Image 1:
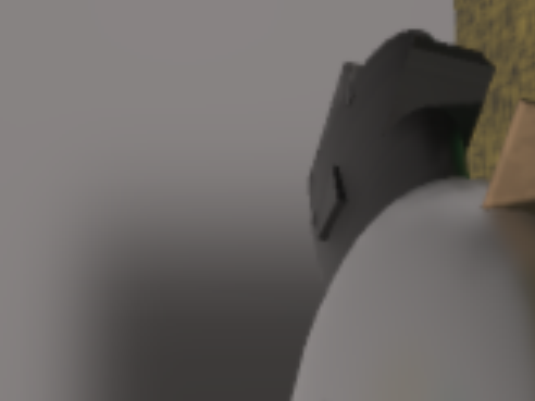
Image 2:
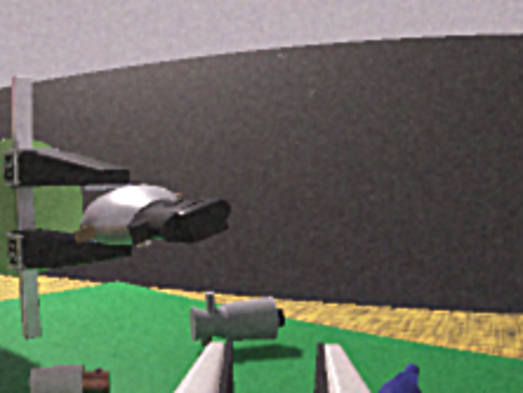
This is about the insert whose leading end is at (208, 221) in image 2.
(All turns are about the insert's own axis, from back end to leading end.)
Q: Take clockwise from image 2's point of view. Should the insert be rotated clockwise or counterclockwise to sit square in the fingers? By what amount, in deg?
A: Clockwise, 16°
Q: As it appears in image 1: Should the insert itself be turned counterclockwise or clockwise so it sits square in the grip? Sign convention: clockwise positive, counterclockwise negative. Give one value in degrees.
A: -16
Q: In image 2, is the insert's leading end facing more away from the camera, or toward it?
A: Toward
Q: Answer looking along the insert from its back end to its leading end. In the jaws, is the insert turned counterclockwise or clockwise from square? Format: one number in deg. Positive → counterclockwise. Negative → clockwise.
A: -16
